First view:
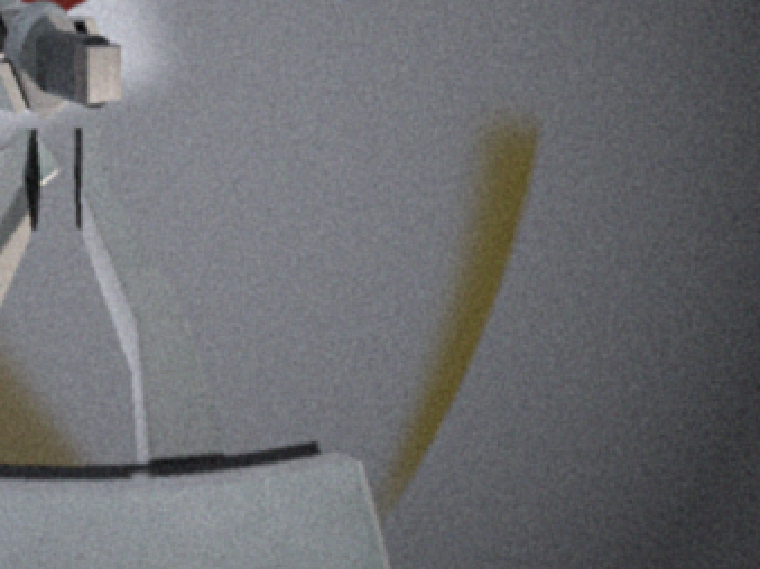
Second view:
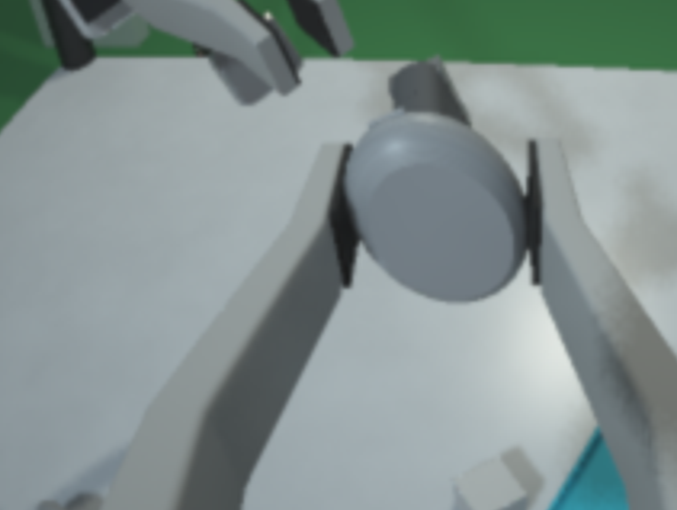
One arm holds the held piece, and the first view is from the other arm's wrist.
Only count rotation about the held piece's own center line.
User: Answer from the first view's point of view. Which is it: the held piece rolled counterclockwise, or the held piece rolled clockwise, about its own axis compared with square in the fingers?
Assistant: clockwise
